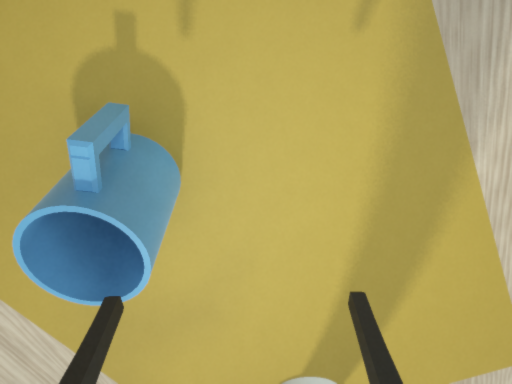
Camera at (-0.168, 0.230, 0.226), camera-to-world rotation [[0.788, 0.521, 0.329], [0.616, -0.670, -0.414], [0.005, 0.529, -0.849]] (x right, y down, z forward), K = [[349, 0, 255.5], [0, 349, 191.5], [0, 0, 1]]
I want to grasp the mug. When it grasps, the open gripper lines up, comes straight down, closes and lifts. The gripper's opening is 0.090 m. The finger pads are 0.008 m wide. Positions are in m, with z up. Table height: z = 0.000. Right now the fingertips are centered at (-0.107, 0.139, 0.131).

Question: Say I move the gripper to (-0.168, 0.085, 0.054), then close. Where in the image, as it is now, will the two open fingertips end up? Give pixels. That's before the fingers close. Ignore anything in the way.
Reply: (27, 203) and (179, 200)

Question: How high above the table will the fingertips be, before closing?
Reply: 0.054 m

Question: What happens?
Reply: It's held firmly, and lifts cleanly.

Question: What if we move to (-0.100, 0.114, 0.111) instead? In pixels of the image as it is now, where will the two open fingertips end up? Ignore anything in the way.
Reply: (124, 302) and (311, 298)

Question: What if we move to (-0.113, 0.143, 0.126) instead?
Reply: (118, 279) and (342, 275)

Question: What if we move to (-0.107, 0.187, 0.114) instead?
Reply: (193, 198) and (429, 194)

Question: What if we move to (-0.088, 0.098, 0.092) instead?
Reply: (141, 299) and (302, 296)

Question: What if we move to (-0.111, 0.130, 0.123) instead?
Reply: (110, 292) and (322, 288)

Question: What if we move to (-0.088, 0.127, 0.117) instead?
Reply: (156, 307) and (350, 304)
